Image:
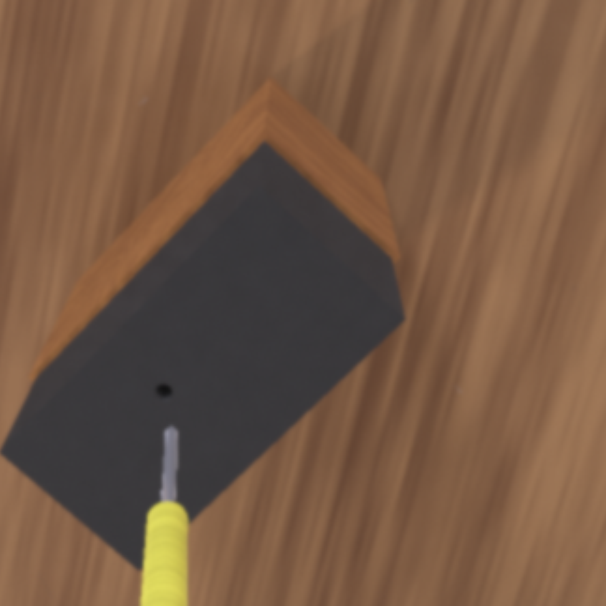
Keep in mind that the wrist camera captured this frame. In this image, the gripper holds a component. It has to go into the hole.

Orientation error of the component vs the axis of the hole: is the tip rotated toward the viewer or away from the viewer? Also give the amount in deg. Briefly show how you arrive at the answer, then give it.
If it were straight, the component would be seen about 25° from end-on
It's seen about 22° from end-on
Its back end leans 25 - 22 = 3° toward the viewer, so its tip points away from the viewer
Final answer: 3 degrees away
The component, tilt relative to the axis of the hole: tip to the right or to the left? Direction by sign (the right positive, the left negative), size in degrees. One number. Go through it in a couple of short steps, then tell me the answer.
Tip at (171, 426)
50 mm back along its center line: (166, 554)
If it were straight, that would be at (140, 566)
The difference has a component of 21.8 px to the right
At about 6.64 px/mm, that's 21.8 / 6.64 = 3.3 mm
Its back end leans asin(3.3 / 50) = 4° that way, so its tip points to the left
Final answer: -4
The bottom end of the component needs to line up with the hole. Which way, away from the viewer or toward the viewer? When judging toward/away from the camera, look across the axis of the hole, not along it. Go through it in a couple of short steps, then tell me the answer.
Tip at (171, 426), hole at (164, 391)
Gap along the axis ≈ 22.4 mm
Pushed straight in, it lands at (182, 379)
Its miss has a component of 15.9 px toward the viewer
Scale that way ≈ 4.5 px/mm
Offset = 15.9 / 4.5 = 3.5 mm
Final answer: Away
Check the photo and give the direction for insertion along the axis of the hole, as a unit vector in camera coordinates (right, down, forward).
[0.08, -0.29, 0.95]
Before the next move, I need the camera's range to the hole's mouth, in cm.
26.8 cm
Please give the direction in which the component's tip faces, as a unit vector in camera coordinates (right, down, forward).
[0.01, -0.25, 0.97]
